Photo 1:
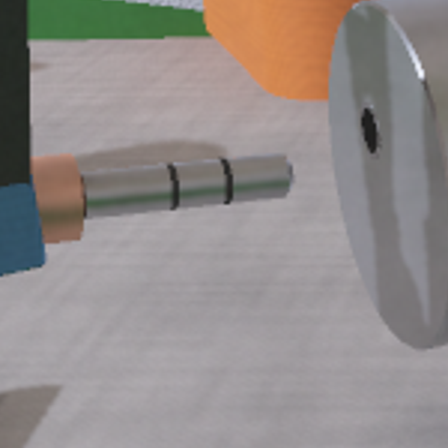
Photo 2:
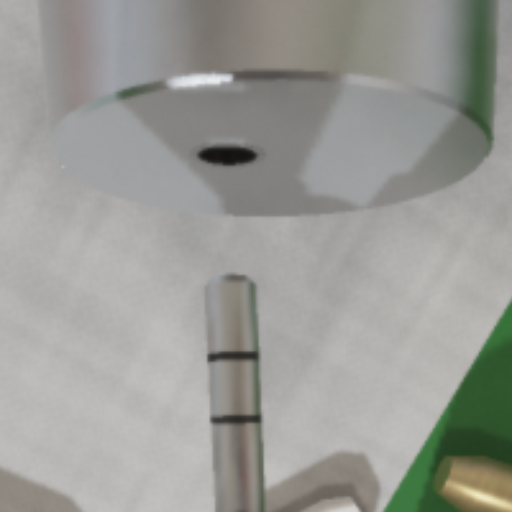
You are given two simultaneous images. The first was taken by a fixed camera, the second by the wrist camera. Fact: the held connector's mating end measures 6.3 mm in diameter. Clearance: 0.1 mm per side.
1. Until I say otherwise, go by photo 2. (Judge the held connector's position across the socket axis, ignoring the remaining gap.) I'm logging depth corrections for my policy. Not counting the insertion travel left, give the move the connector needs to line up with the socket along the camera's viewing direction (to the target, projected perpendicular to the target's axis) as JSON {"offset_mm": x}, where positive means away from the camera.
{"offset_mm": -4.5}
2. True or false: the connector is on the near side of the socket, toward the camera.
False
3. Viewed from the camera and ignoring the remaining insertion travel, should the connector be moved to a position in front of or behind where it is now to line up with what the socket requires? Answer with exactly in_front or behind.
in_front
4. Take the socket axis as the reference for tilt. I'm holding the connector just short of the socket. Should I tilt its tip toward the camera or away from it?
Toward the camera.
